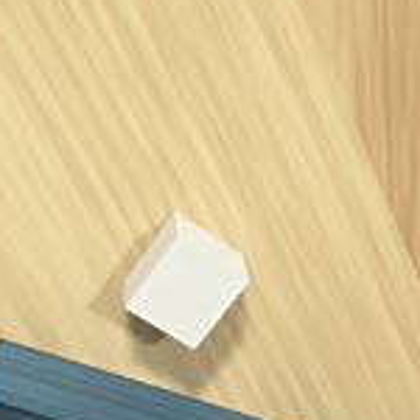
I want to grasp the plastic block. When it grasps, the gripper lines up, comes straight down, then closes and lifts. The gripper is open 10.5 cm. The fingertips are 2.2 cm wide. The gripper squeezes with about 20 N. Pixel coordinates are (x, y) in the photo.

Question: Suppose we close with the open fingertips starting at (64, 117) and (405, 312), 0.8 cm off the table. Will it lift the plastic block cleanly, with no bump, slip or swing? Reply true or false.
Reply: false
